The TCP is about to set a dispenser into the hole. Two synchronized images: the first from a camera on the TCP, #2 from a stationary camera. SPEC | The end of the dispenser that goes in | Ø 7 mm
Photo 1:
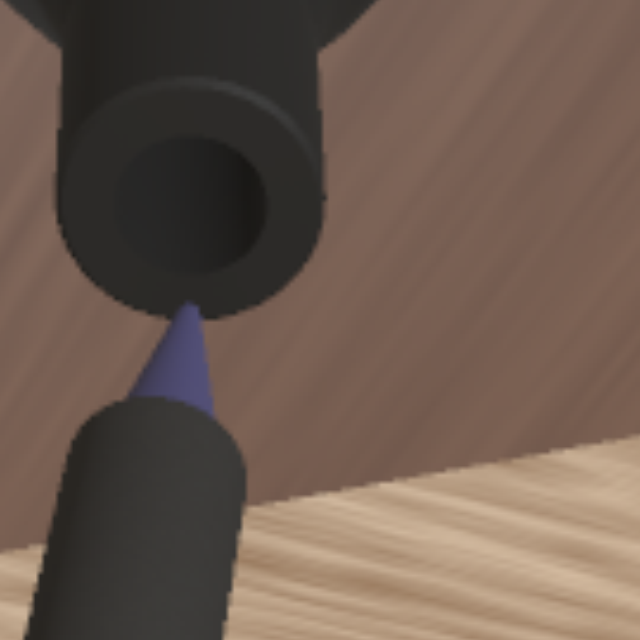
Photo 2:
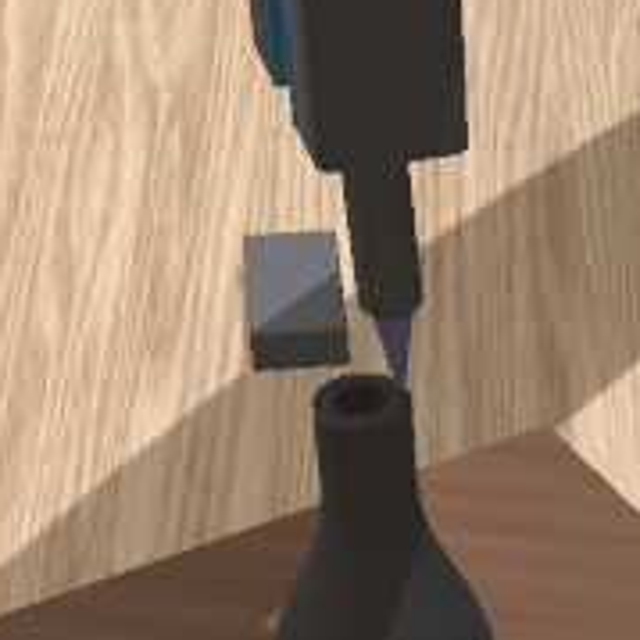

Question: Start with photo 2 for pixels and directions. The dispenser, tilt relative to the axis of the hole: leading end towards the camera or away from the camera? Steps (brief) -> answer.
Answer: If it were straight, the dispenser would be seen about 56° from end-on
It's seen about 50° from end-on
Its rear end leans 56 - 50 = 6° towards the camera, so its leading end points away from the camera
Answer: away
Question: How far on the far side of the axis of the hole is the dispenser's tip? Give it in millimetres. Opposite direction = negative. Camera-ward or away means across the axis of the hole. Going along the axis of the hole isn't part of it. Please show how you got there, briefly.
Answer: Photo 2: leading end at (401, 386), hole at (361, 399)
Photo 1: leading end at (188, 314), hole at (190, 206)
Let g be the gap along the axis, d the offset away from photo 2's camera, and s the offset to the right in photo 2
s ≈ 6.3 mm
In photo 2 it looks 1.6 mm out along the axis: 0.83 g + 0.56 d = 1.6
In photo 1 it looks -0.1 mm across the axis (right is positive): 0.97 d - 0.22 s = -0.1
Solving: g = 1.0 mm, d = 1.3 mm
Answer: 1.3
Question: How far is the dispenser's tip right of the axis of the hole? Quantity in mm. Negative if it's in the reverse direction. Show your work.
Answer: Leading end at (401, 386), hole at (361, 399)
Gap along the axis ≈ 1.1 mm
Pushed straight in, it lands at (401, 392)
Its miss has a component of 40.2 px right
Scale that way ≈ 6.43 px/mm
Offset = 40.2 / 6.43 = 6.3 mm
Answer: 6.3
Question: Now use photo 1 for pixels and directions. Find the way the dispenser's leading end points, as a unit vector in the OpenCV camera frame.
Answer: [0.07, -0.69, 0.72]
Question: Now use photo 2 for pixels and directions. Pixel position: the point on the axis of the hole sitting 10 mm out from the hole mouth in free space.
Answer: (356, 345)
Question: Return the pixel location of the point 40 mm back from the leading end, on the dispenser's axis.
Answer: (375, 176)
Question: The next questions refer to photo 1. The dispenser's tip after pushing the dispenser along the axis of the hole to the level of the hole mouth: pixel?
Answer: (188, 304)
